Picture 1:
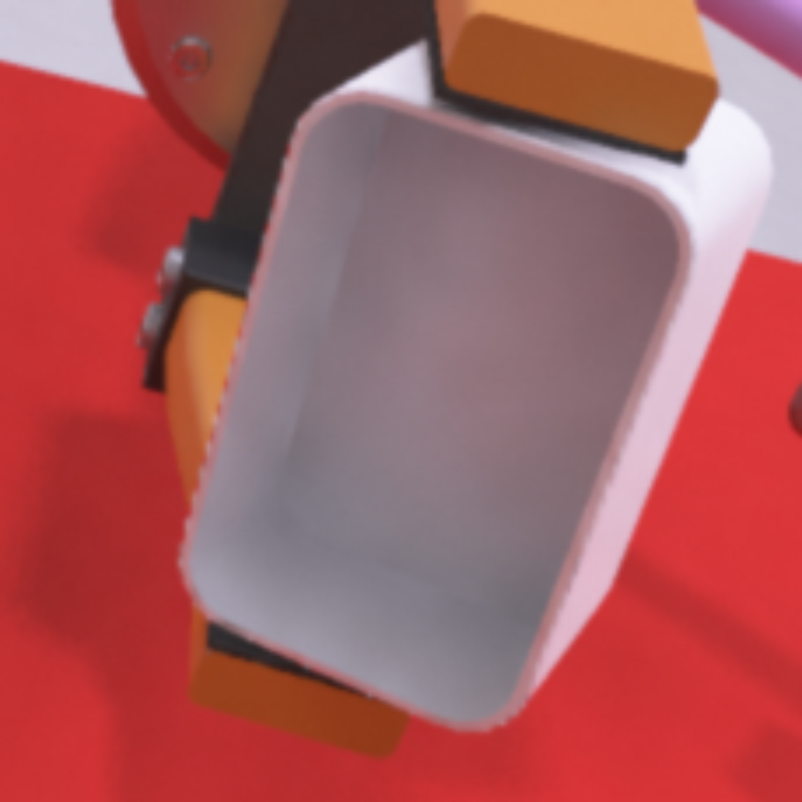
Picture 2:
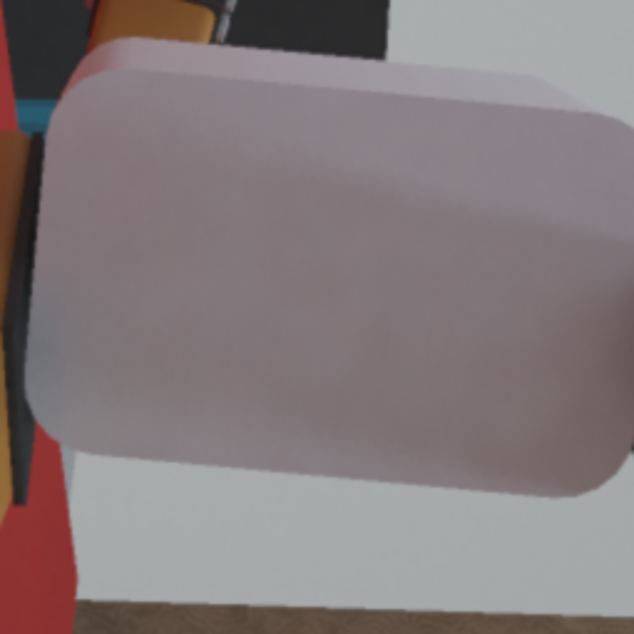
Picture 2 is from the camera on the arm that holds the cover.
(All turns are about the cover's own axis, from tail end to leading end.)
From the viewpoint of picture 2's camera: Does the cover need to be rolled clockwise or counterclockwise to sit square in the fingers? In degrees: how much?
5° counterclockwise
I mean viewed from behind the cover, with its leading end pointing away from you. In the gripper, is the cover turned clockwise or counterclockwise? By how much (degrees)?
5° clockwise
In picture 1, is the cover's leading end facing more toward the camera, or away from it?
Toward
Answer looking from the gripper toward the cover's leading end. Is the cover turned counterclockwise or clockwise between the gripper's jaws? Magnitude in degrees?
5° clockwise
